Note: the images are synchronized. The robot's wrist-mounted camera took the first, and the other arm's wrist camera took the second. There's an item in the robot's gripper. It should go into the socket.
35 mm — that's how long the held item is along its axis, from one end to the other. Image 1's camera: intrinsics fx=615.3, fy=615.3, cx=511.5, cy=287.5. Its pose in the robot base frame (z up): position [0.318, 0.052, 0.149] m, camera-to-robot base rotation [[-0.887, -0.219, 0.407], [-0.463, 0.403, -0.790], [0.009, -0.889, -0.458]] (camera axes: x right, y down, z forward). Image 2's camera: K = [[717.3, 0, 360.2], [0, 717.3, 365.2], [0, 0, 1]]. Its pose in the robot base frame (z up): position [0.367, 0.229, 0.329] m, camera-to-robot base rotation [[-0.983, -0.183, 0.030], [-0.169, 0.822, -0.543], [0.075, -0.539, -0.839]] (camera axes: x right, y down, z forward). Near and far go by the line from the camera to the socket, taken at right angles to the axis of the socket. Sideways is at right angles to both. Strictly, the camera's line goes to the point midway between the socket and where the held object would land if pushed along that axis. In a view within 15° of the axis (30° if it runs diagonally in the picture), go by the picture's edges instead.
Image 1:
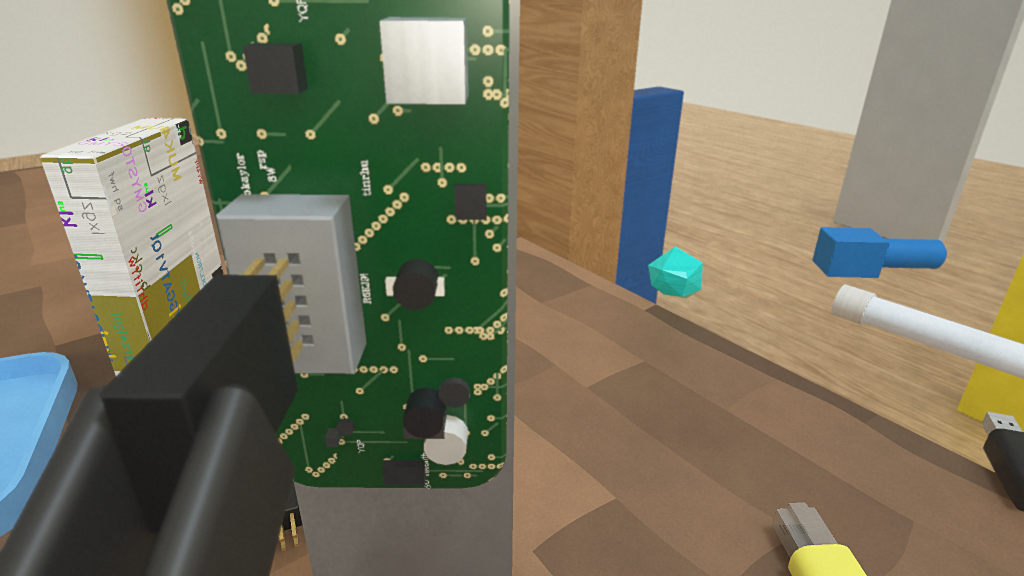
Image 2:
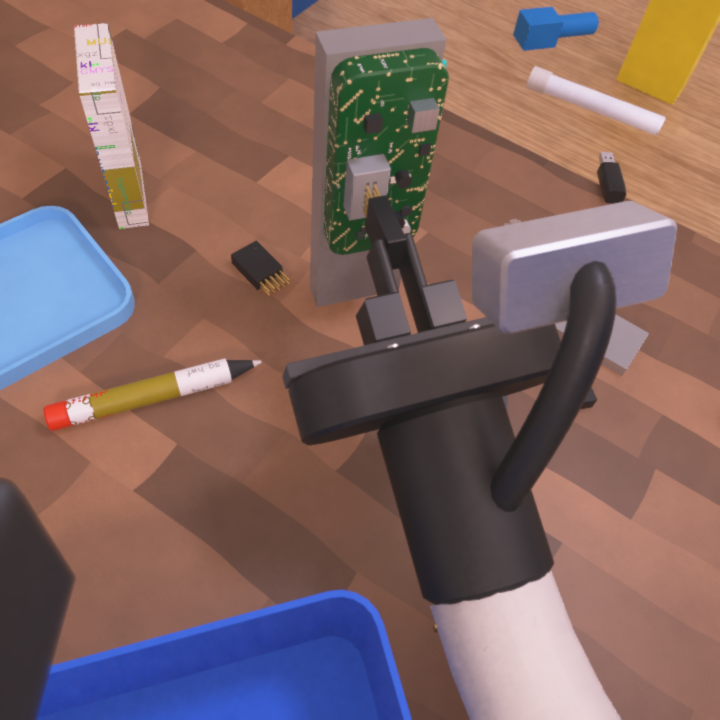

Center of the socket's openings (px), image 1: x=288, y=301
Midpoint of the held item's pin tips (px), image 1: x=280, y=303
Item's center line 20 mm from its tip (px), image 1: x=225, y=383
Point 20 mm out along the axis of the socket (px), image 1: x=236, y=378
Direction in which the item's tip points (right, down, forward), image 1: [0.00, -0.46, 0.89]
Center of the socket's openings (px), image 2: x=369, y=195
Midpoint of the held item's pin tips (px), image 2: x=369, y=197
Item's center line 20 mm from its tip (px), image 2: x=383, y=230
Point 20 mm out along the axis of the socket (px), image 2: x=384, y=228
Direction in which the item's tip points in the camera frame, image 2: [-0.30, -0.81, 0.50]
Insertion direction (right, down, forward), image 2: [-0.30, -0.81, 0.50]
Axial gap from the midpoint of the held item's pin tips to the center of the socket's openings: 1 mm
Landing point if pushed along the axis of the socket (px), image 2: x=368, y=195
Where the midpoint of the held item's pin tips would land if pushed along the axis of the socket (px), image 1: x=283, y=299
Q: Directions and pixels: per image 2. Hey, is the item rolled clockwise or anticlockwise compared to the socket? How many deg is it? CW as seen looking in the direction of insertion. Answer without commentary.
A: 0 degrees
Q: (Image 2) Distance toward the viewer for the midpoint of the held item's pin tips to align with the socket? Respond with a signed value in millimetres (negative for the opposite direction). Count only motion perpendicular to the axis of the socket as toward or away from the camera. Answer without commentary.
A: 0
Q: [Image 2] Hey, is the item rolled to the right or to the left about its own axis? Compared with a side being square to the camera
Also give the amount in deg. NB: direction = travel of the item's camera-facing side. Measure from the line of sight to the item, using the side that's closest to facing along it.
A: 22 degrees right
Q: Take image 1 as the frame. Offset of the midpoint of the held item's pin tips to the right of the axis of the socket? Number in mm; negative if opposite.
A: -1
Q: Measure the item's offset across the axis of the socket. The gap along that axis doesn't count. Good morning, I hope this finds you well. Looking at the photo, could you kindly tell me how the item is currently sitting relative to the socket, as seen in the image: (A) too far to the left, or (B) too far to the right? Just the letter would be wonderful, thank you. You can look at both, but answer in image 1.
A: A
